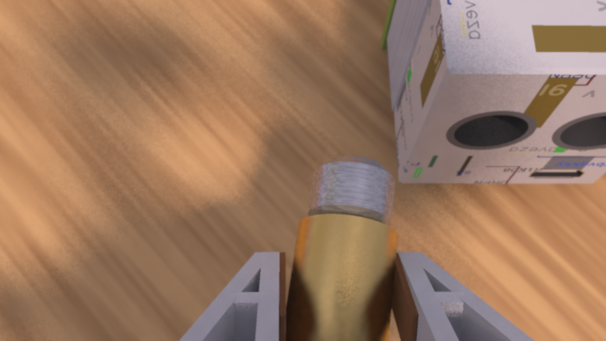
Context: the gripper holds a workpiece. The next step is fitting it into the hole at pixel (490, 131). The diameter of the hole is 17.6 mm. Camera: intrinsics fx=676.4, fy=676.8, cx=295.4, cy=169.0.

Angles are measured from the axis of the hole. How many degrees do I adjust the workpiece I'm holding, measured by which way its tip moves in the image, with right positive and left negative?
-8°

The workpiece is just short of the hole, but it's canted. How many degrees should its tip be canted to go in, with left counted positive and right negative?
+8°

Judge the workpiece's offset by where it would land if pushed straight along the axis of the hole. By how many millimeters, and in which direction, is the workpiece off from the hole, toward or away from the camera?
26.9 mm toward the camera

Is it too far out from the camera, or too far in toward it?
Too far in toward the camera, 26.9 mm.

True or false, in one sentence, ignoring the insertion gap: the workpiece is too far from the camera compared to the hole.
False, it is not too far from the camera.

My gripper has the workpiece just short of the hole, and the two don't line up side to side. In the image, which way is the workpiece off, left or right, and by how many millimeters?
Left, 30.4 mm

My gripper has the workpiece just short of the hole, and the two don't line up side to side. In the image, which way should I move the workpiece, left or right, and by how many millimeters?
Right, 30.4 mm

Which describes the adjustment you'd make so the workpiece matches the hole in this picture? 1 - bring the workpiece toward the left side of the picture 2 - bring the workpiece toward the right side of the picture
2
